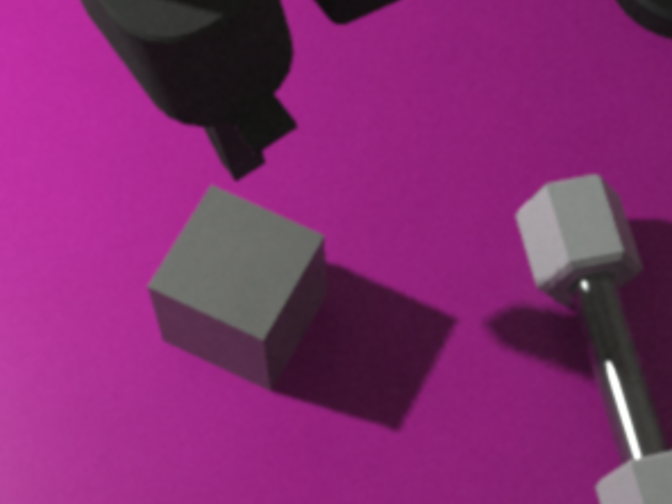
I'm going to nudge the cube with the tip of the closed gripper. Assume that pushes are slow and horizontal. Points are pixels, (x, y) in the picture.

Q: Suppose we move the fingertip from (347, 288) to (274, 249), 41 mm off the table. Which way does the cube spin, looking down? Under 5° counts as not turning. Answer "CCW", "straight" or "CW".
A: CCW
